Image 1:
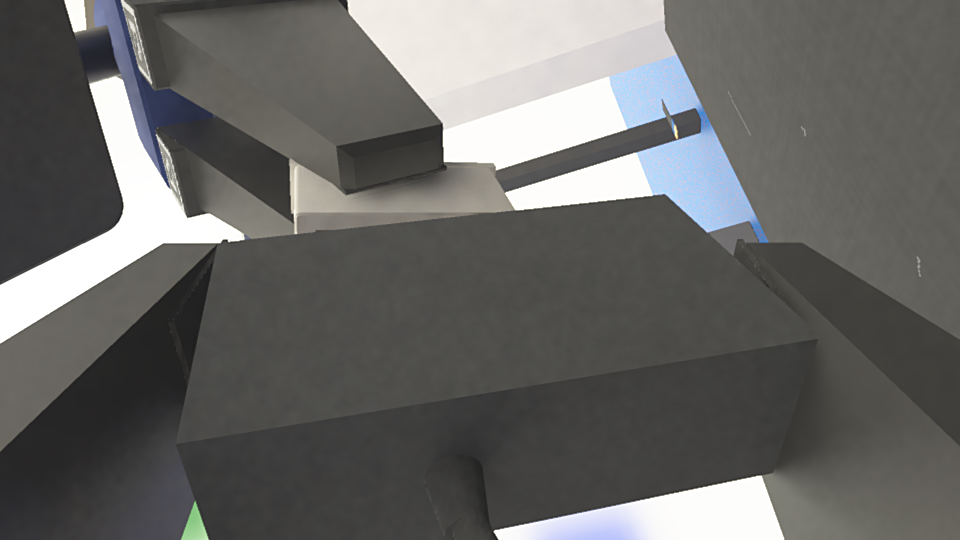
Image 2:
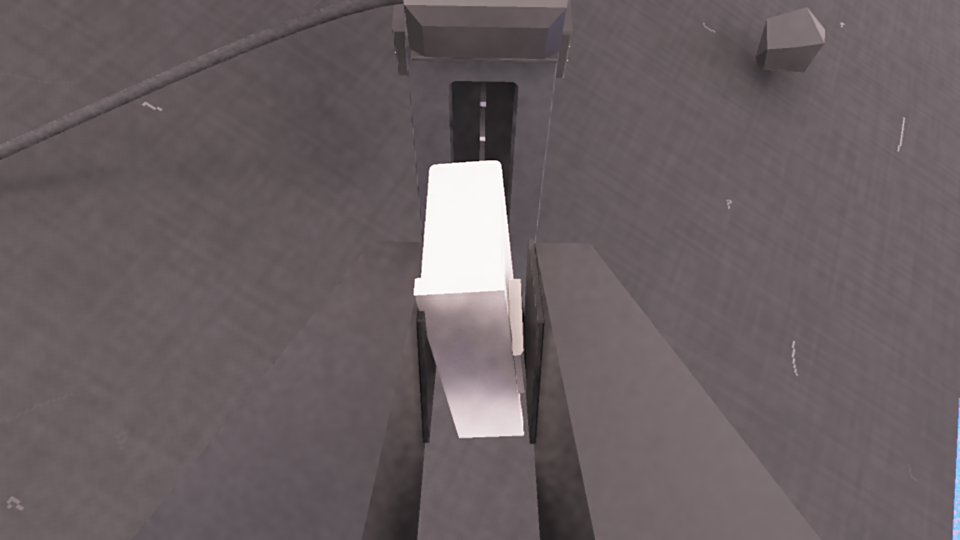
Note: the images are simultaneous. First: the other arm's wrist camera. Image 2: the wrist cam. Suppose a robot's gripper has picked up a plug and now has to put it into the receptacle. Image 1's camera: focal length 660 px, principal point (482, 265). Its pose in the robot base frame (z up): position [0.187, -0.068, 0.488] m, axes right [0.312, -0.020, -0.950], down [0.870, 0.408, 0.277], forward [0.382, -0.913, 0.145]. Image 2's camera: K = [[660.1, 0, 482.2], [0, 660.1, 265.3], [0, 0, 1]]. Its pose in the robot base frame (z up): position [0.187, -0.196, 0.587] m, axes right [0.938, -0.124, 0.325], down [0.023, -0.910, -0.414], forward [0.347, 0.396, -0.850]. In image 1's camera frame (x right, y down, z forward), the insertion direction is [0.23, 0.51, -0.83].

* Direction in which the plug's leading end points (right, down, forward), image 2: [0.00, -0.79, 0.62]
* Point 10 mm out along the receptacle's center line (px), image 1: (396, 248)

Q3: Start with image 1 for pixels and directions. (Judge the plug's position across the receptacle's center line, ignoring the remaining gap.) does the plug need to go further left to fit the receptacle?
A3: yes

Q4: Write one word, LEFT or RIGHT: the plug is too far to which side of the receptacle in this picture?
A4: RIGHT
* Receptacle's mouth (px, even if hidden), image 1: (405, 285)
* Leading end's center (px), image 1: (410, 239)
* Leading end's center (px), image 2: (479, 249)
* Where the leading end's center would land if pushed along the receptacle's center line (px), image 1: (422, 281)
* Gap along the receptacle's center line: 1.18 cm

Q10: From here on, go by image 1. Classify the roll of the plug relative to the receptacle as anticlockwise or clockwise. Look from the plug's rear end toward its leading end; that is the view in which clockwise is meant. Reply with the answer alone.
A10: Anticlockwise
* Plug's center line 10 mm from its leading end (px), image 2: (478, 309)
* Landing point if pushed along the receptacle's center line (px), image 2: (479, 188)

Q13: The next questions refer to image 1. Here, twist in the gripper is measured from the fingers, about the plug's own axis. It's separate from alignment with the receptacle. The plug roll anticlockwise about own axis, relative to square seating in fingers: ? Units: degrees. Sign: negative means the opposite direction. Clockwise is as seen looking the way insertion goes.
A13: 6.3
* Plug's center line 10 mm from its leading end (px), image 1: (401, 209)
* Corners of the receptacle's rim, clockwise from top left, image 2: (448, 80), (519, 81), (507, 250), (453, 249)
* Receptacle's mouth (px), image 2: (481, 177)
